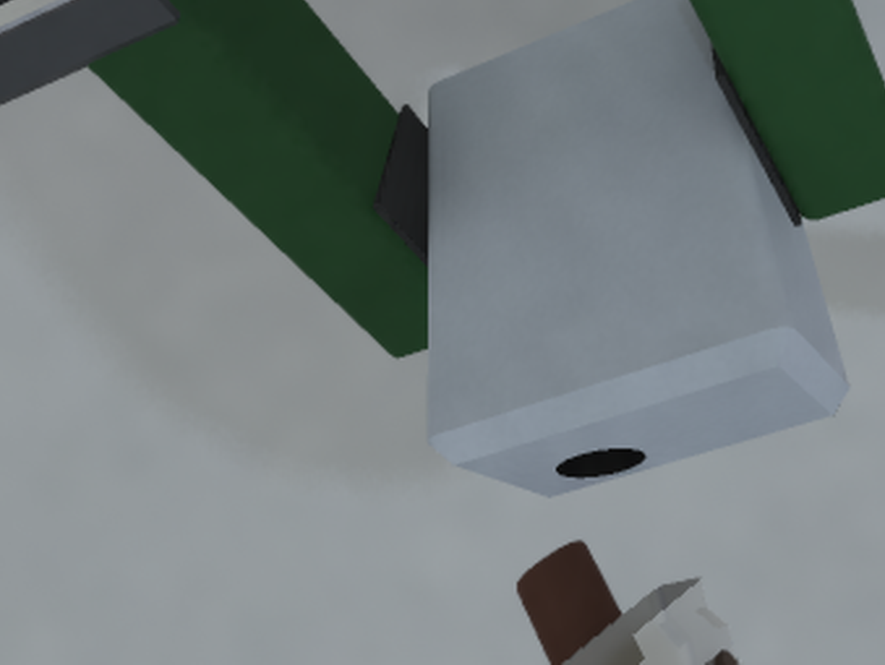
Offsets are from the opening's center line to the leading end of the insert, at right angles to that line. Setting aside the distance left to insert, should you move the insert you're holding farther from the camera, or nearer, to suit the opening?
Nearer
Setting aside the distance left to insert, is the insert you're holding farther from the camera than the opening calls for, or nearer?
Farther
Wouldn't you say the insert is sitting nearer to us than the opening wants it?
No
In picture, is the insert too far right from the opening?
No
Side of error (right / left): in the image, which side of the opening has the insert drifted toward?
Left
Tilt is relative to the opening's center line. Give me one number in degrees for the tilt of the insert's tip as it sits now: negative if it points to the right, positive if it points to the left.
+23°
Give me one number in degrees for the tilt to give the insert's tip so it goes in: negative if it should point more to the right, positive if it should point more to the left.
-23°
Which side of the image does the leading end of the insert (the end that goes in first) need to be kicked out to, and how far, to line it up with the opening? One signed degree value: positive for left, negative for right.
-23°
